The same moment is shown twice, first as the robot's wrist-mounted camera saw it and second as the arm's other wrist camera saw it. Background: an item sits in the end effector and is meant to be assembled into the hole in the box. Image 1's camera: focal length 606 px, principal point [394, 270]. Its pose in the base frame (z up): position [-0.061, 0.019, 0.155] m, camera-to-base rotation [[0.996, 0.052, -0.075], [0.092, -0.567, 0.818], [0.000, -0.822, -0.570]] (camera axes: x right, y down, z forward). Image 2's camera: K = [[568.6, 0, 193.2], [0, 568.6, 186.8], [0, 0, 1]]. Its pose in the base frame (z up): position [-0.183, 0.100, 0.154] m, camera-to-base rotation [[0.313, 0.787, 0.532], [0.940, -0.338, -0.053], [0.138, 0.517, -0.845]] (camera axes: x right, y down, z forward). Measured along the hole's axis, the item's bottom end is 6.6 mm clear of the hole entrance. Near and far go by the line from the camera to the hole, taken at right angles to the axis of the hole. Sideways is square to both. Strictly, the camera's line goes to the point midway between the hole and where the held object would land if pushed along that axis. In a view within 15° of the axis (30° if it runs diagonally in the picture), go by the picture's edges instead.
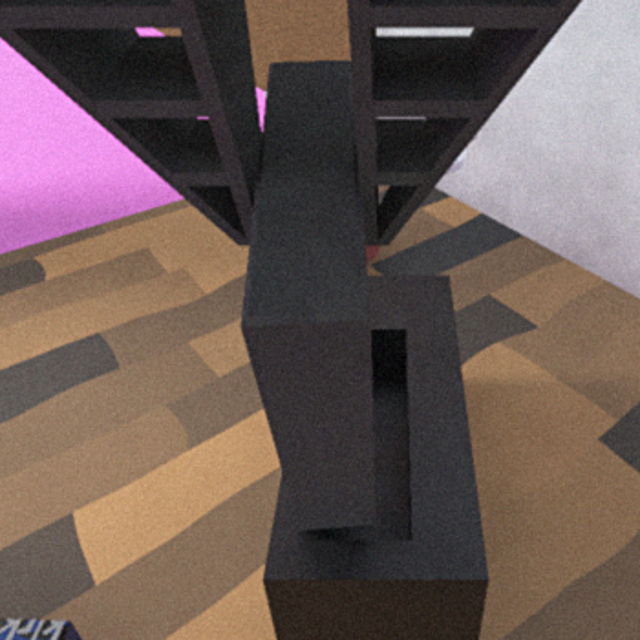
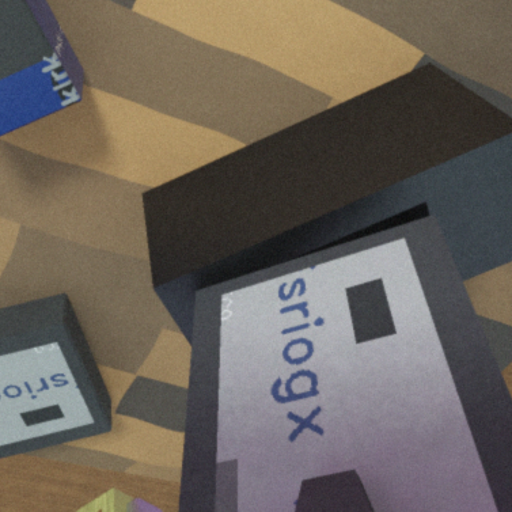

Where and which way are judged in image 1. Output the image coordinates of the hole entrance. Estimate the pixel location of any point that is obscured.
[369, 415]
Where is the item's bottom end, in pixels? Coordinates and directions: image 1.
[335, 396]
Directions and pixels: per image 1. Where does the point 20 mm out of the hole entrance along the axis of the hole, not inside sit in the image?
[367, 352]
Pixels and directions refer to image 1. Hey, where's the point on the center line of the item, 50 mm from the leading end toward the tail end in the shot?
[317, 242]
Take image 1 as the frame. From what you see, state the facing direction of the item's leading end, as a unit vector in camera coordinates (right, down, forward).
[-0.01, 0.67, 0.74]
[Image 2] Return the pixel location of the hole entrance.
[318, 276]
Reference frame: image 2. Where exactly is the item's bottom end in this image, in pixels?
[317, 273]
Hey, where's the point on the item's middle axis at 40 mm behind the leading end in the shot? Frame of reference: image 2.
[340, 428]
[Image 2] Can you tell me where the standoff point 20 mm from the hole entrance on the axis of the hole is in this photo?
[346, 332]
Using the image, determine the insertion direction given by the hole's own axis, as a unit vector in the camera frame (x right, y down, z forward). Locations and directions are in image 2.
[-0.14, -0.52, 0.84]
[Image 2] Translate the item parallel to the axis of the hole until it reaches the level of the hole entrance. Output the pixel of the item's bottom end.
[309, 256]
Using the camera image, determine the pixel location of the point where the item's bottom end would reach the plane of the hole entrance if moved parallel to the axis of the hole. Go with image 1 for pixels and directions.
[336, 416]
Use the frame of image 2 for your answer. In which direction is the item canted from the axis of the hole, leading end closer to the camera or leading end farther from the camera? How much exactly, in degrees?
0°
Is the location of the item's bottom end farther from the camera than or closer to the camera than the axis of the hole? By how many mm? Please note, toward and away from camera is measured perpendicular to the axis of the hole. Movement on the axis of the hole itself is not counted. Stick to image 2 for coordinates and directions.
closer, 7.7 mm
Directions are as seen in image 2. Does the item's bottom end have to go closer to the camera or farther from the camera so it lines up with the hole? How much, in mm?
farther, 7.7 mm
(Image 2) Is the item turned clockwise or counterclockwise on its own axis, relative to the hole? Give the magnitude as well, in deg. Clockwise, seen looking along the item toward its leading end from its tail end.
counterclockwise, 5°
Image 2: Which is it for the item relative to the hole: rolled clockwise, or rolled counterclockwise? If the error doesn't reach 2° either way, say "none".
counterclockwise
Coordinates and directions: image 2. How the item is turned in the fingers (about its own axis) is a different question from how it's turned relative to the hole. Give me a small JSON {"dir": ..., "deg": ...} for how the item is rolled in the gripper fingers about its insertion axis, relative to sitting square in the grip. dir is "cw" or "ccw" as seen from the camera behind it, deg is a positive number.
{"dir": "ccw", "deg": 5}
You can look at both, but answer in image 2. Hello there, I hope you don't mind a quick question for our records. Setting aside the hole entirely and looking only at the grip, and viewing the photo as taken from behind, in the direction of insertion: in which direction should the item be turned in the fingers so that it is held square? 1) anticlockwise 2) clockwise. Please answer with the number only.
2
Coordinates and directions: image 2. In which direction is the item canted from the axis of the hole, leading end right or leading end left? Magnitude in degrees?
right, 13°
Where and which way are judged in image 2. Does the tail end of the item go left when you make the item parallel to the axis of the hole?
no
